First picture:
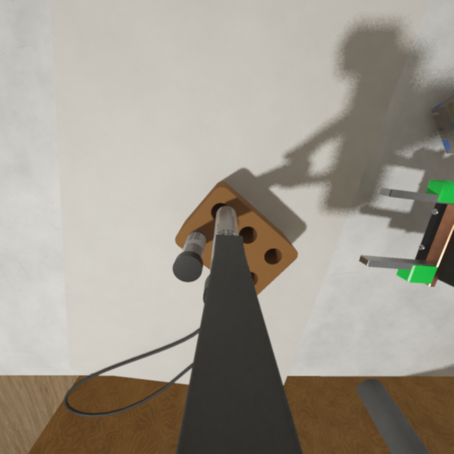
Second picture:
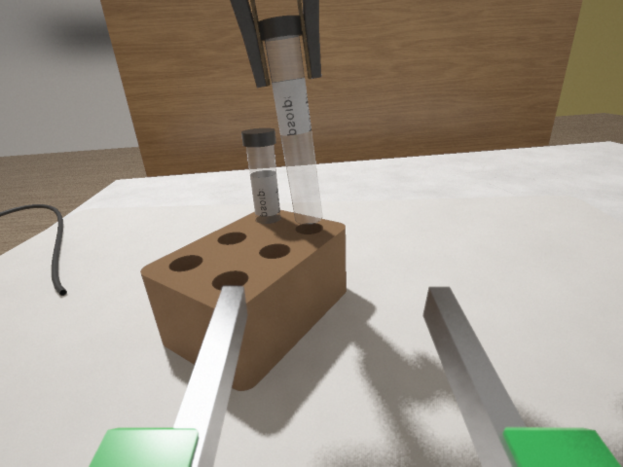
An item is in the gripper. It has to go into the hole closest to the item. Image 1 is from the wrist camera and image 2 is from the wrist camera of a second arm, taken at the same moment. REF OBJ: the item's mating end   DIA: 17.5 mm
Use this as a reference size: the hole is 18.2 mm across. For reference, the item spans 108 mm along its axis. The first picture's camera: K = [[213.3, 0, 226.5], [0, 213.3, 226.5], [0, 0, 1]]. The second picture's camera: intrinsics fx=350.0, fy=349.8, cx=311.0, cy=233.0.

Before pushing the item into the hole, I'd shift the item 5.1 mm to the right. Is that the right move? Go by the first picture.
No. That move goes the wrong way. Tilt the item's back end 5 deg toward the top of the picture, pivoting on its tip. Move the item 5.1 mm to the left. Then slide it straight in.
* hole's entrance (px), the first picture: (220,212)
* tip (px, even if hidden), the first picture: (226,215)
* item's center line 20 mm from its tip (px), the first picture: (226,223)
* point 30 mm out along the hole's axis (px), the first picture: (220,221)
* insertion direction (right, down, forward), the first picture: [-0.02, -0.31, 0.95]
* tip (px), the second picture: (309,219)
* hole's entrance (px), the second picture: (309,228)
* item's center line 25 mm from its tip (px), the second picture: (303,180)
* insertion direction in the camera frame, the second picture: [0.05, 0.90, 0.43]
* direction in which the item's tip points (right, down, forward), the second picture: [0.13, 0.89, 0.43]
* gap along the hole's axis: 8.5 mm
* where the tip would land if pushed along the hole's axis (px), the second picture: (309,231)
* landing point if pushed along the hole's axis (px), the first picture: (226,212)
